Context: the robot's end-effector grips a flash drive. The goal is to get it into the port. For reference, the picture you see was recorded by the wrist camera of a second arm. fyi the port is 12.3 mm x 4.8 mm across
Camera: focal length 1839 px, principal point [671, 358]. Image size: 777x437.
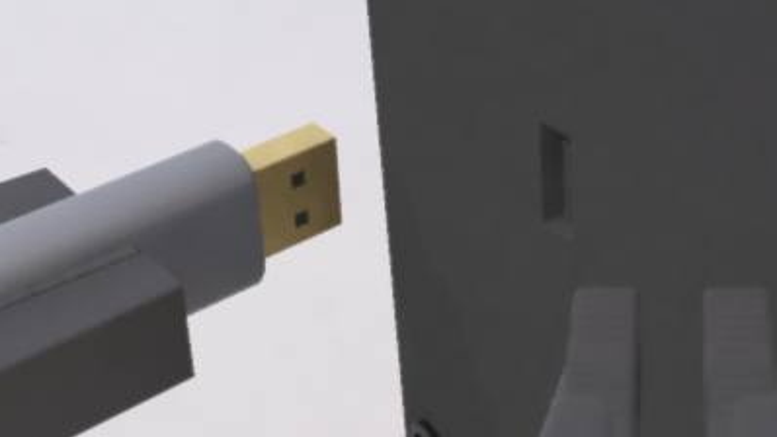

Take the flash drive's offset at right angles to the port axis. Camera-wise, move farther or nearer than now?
Nearer
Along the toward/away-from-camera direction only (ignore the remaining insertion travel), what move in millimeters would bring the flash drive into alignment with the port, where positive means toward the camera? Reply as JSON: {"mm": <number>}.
{"mm": 33.3}
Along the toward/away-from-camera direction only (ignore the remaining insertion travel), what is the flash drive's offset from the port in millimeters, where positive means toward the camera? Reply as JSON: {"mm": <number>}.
{"mm": -33.3}
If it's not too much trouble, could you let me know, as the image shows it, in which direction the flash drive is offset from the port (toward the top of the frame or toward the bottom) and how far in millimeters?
Toward the top of the frame, 10.4 mm
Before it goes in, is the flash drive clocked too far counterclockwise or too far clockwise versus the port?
clockwise
